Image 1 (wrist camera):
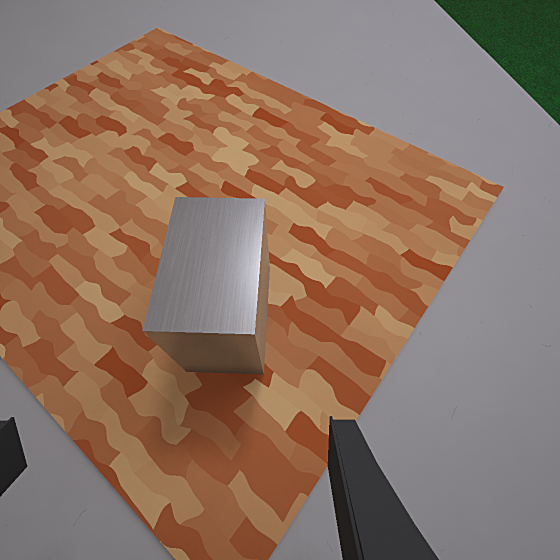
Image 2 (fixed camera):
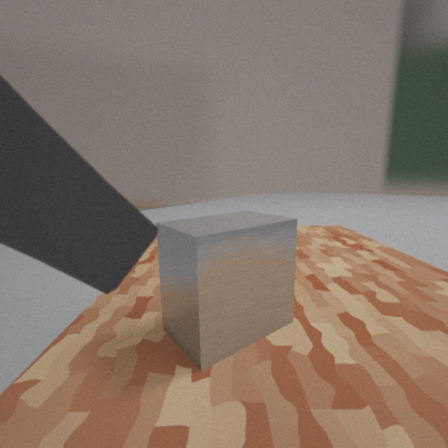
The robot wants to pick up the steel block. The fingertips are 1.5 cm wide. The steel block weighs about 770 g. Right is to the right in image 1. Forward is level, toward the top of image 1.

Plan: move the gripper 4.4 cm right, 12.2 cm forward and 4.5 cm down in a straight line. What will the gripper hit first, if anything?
The steel block
